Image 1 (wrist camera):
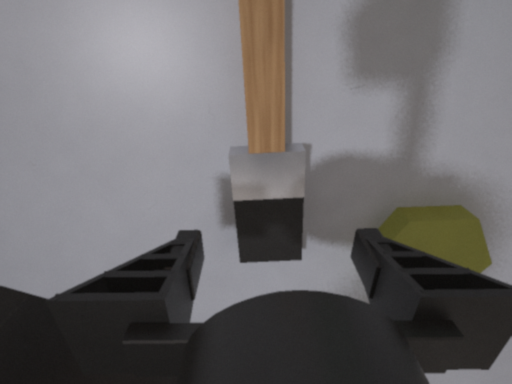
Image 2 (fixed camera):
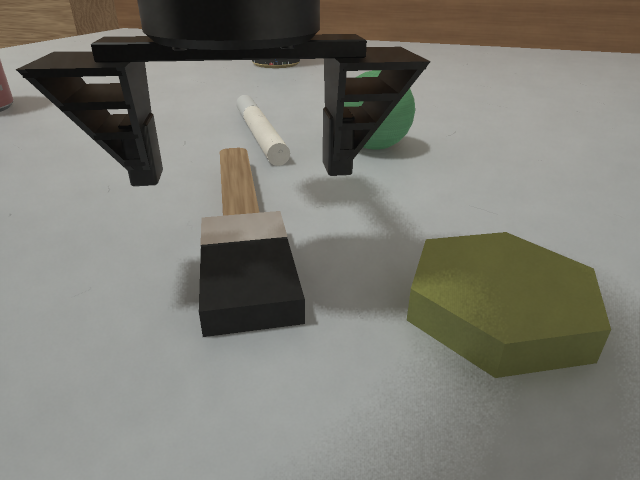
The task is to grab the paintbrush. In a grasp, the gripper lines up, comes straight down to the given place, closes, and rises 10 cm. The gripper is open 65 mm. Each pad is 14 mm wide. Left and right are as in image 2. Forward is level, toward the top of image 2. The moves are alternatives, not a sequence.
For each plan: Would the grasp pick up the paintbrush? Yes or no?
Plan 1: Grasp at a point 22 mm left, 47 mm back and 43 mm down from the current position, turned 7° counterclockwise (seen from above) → No
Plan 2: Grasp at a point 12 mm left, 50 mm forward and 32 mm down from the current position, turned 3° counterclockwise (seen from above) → No
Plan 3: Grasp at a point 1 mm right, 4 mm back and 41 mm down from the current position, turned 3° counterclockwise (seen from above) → Yes
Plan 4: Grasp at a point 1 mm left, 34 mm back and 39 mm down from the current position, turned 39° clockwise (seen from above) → No
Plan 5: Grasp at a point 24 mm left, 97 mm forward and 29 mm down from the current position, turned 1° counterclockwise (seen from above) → No
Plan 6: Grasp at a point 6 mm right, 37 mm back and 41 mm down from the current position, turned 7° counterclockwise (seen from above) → Yes
